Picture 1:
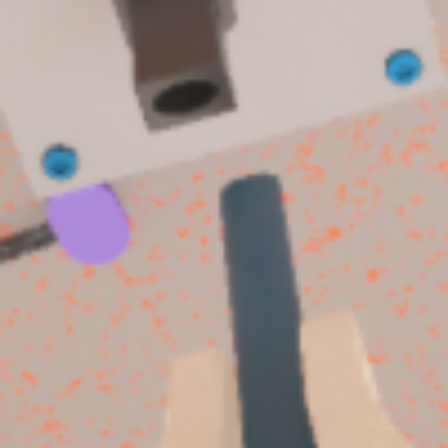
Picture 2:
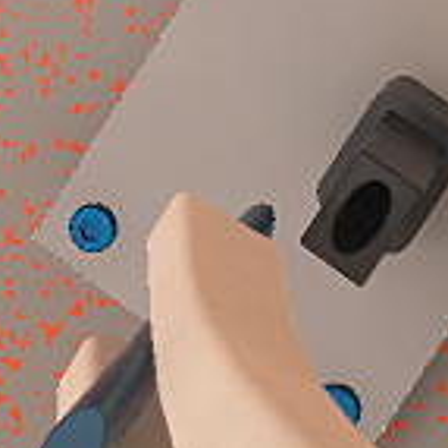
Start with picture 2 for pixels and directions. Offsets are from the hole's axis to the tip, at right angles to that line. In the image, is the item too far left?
Yes

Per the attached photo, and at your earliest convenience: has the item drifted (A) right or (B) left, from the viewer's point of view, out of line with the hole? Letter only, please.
B
